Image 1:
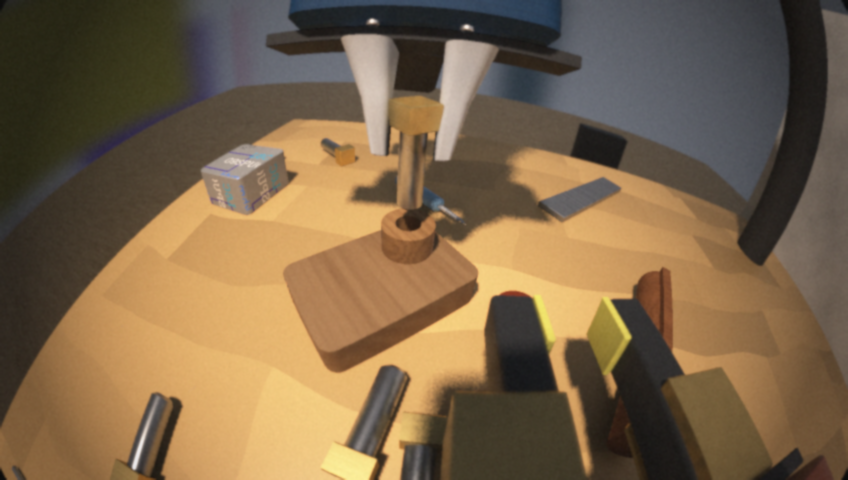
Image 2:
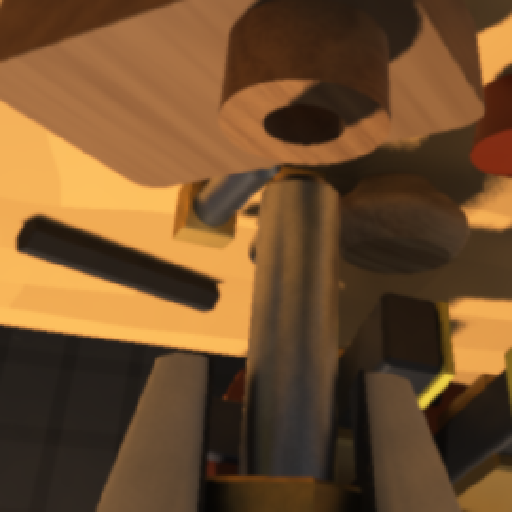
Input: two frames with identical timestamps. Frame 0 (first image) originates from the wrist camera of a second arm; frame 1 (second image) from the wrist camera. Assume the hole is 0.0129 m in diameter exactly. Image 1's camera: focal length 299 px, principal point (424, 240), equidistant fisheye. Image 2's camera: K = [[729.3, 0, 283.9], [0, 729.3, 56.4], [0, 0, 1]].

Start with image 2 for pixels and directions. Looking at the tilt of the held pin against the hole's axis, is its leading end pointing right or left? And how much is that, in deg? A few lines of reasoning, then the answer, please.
Leading end at (301, 185)
30 mm back along its center line: (290, 408)
If it were straight, that would be at (290, 408)
The difference has a component of 0.3 px left
At about 8.05 px/mm, that's 0.3 / 8.05 = 0.0 mm
Its back end leans asin(0.0 / 30) = 0° that way
=> 0°

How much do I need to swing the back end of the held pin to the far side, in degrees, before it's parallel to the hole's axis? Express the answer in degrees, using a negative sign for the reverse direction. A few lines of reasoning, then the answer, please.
Leading end at (301, 185)
30 mm back along its center line: (290, 408)
If it were straight, that would be at (290, 408)
The difference has a component of 0.2 px to the far side
At about 1.38 px/mm, that's 0.2 / 1.38 = 0.1 mm
Its back end leans asin(0.1 / 30) = 0° that way
=> 0
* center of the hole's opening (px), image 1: (408, 223)
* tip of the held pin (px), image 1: (409, 205)
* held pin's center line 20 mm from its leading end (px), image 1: (411, 167)
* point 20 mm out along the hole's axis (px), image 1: (410, 187)
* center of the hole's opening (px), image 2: (303, 126)
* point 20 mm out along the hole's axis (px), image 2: (298, 251)
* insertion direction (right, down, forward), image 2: [0.06, -0.82, 0.57]
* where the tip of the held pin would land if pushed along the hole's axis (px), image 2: (303, 125)
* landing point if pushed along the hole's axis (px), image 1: (408, 223)
